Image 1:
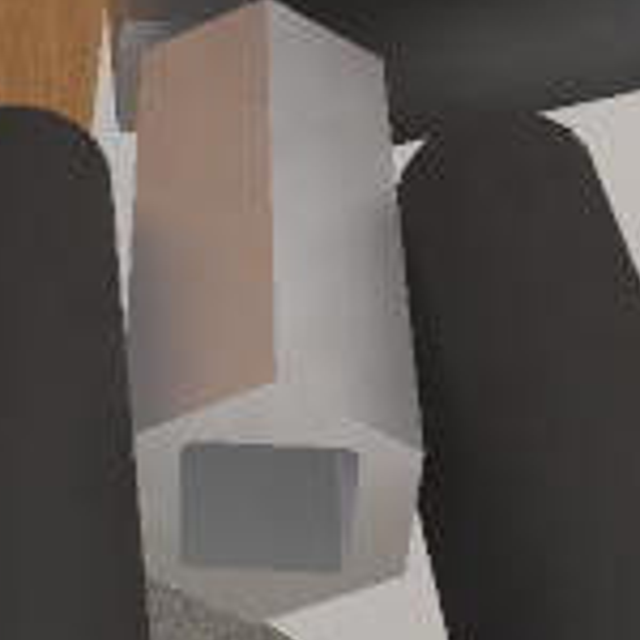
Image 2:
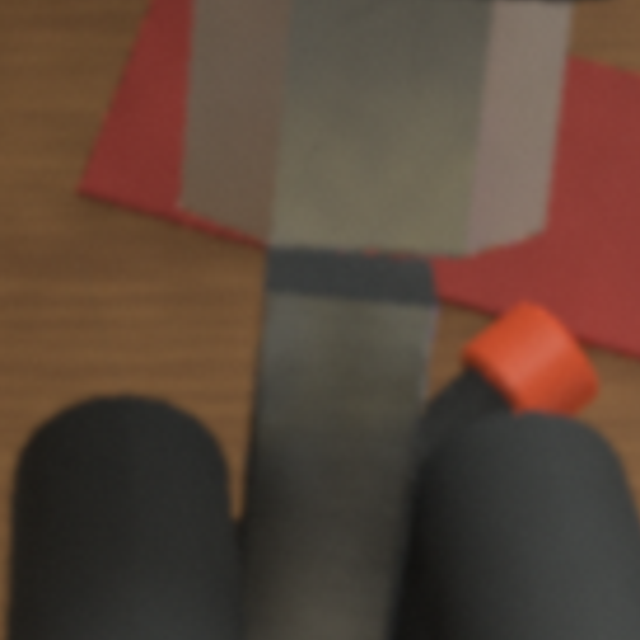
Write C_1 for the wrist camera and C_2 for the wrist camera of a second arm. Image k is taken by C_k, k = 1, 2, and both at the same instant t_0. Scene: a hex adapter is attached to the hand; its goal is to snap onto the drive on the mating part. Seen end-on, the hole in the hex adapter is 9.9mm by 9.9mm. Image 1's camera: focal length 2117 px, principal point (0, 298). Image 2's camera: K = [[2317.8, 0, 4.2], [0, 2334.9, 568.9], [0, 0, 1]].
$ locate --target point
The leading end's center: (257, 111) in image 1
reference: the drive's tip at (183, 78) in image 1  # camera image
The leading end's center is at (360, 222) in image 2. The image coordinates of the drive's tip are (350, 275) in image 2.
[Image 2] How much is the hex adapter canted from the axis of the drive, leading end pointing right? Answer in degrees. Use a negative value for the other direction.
2
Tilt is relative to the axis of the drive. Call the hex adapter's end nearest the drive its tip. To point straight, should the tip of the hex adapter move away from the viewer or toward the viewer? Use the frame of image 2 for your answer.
away
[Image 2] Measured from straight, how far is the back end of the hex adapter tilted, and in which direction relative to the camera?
5°, away from the camera
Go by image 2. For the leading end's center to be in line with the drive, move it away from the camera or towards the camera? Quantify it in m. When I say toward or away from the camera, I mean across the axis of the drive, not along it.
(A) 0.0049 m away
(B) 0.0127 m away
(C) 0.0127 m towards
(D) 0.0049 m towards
A
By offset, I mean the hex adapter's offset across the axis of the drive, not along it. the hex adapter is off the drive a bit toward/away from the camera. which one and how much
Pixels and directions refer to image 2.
toward, 4.9 mm
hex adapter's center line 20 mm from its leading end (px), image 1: (260, 286)
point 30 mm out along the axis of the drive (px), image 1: (219, 336)
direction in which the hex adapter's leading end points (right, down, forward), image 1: [0.08, -0.63, 0.77]
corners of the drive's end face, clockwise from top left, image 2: (266, 243), (431, 259), (439, 308), (263, 292)
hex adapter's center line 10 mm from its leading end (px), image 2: (379, 30)
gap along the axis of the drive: 0.0043 m
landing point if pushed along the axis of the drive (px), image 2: (350, 301)
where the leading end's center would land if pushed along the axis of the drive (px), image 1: (251, 78)
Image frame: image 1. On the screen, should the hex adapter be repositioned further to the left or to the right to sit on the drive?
It should be repositioned further to the left.
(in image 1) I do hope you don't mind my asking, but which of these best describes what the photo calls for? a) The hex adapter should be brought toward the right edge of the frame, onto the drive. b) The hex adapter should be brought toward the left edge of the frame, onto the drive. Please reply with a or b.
b
